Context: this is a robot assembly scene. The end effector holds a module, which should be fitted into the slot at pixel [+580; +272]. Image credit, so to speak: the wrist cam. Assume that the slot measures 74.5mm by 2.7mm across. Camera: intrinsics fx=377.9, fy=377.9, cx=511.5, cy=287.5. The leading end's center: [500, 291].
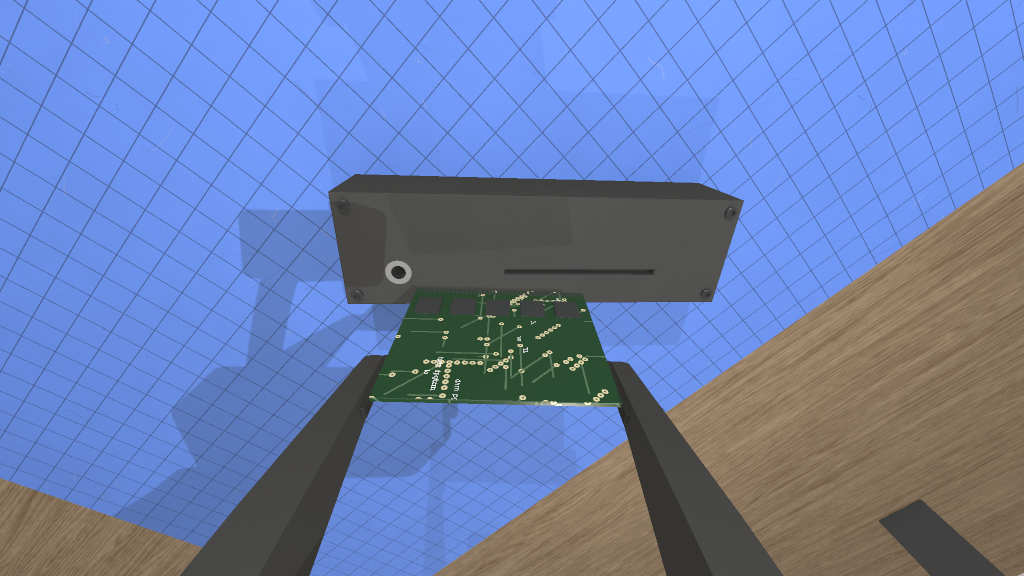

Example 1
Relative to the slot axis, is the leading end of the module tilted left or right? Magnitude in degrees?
right, 4.6 degrees
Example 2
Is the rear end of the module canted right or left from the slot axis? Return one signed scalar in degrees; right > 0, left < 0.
-4.6
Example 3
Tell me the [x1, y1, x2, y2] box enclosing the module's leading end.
[420, 287, 579, 295]
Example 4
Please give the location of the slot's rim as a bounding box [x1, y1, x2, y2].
[505, 270, 653, 275]
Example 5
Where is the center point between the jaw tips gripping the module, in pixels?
[498, 362]
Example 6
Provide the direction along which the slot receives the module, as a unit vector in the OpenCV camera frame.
[-0.09, -0.45, 0.89]
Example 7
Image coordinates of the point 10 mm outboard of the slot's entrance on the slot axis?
[586, 281]
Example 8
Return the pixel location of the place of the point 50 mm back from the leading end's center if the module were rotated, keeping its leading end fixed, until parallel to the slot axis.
[509, 361]
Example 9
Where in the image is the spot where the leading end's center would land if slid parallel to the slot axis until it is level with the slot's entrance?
[498, 277]
